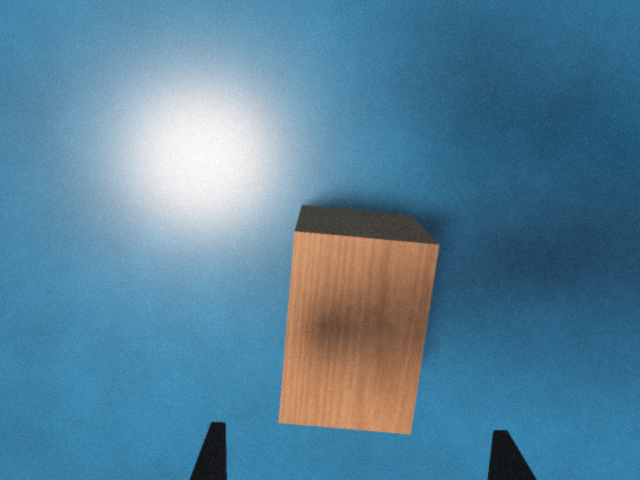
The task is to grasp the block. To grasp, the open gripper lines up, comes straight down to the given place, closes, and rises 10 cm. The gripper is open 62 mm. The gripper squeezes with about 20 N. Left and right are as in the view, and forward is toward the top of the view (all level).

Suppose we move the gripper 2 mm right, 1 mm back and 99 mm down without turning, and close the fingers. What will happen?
It's held firmly, and lifts cleanly.

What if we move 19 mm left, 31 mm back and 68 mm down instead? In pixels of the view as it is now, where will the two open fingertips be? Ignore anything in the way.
[213, 415] and [376, 419]

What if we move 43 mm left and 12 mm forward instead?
[41, 412] and [308, 419]

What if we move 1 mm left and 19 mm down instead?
[236, 415] and [463, 421]

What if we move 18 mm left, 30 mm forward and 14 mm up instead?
[118, 371] and [431, 380]
